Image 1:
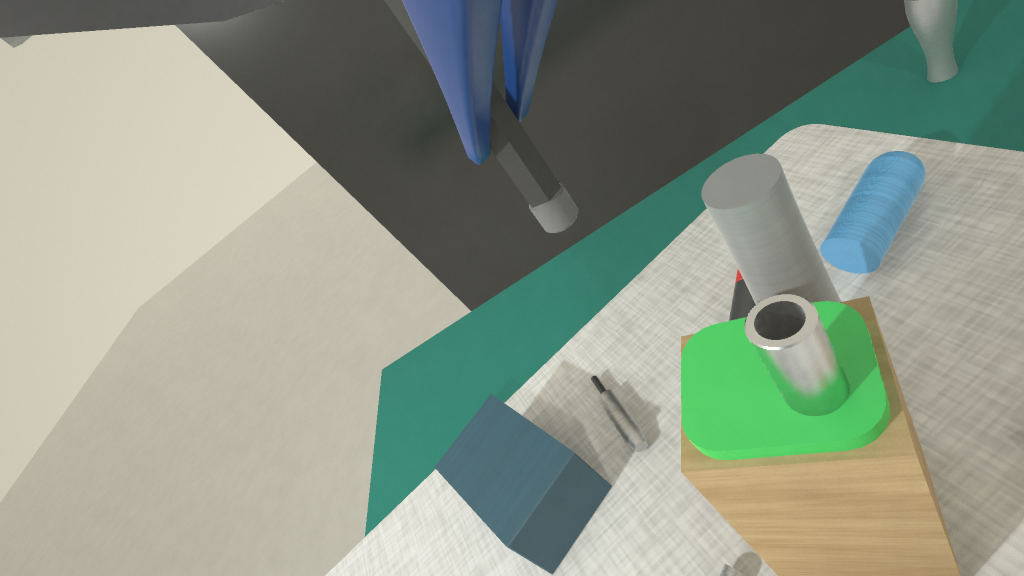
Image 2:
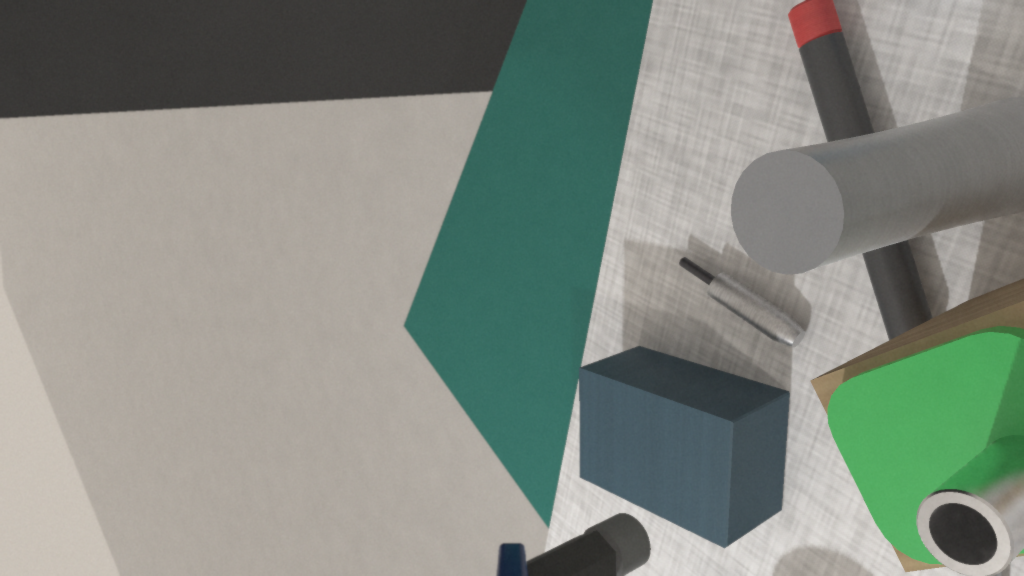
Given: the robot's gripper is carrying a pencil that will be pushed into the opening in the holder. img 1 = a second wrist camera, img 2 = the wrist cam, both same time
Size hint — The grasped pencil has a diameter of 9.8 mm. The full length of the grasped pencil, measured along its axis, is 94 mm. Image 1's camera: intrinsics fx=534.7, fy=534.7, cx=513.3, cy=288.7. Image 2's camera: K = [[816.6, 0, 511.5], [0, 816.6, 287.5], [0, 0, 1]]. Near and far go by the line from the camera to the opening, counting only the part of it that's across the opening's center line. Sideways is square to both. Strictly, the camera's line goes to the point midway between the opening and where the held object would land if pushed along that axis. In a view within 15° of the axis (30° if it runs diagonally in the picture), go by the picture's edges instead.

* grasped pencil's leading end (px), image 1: (563, 221)
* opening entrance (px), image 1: (779, 320)
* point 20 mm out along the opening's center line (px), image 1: (748, 261)
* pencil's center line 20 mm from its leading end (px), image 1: (520, 159)
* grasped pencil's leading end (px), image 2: (633, 537)
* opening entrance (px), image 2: (962, 533)
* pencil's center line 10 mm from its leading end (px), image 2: (595, 557)
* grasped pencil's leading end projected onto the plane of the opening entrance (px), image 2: (735, 477)
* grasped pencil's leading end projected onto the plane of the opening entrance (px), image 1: (622, 299)

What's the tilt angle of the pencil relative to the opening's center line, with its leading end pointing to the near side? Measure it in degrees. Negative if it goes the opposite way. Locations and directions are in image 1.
1

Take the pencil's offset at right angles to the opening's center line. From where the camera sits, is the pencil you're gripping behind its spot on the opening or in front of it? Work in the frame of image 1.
Behind

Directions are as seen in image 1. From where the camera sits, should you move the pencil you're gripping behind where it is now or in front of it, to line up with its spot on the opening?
In front

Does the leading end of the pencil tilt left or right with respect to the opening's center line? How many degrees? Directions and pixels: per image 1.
2° left

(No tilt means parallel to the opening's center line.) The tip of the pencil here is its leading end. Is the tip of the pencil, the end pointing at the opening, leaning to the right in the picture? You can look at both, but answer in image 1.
No

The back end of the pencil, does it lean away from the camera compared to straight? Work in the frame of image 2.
No

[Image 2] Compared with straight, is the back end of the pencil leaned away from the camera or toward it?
Toward the camera
